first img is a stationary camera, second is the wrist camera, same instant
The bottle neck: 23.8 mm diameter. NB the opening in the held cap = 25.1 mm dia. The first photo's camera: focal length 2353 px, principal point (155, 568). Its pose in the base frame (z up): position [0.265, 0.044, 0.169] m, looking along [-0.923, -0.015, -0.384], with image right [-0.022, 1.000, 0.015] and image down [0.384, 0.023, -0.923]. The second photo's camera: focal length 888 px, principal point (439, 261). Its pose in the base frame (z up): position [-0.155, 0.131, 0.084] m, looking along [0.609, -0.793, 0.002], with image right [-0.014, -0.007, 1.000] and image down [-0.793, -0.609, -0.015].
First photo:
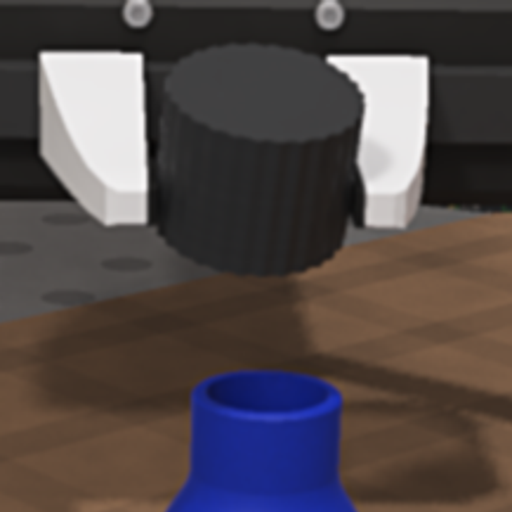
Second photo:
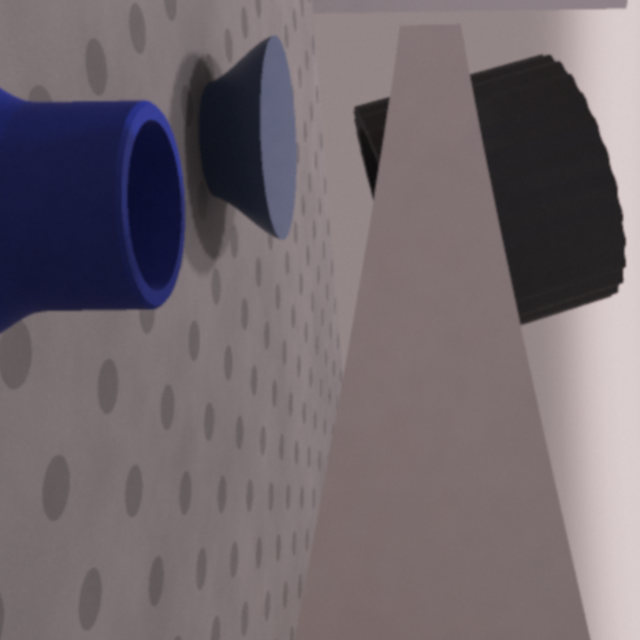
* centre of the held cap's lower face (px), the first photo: (249, 224)
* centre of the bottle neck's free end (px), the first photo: (267, 392)
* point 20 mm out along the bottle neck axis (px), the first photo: (271, 268)
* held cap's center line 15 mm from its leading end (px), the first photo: (260, 137)
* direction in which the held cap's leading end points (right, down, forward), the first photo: [-0.09, 0.77, 0.63]
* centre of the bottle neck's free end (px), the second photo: (156, 205)
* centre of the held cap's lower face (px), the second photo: (390, 231)
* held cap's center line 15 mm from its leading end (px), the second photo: (512, 195)
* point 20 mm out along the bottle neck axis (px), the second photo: (332, 203)
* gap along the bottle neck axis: 26.5 mm
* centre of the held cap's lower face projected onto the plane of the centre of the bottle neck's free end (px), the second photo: (162, 235)
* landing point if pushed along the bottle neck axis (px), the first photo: (244, 389)
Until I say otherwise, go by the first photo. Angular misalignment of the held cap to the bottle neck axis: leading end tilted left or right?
left
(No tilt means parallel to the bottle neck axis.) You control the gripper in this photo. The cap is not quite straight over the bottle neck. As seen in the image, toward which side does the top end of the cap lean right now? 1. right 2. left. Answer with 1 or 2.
1
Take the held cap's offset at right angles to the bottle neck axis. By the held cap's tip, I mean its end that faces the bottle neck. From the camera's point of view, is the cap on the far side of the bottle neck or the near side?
The far side
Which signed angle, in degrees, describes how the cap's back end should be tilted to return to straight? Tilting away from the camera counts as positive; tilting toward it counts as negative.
+16.6°
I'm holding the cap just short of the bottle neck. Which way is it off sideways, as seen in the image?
Left.
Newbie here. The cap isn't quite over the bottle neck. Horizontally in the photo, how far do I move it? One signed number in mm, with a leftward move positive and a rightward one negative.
-3.7 mm
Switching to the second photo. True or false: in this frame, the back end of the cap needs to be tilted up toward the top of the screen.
False
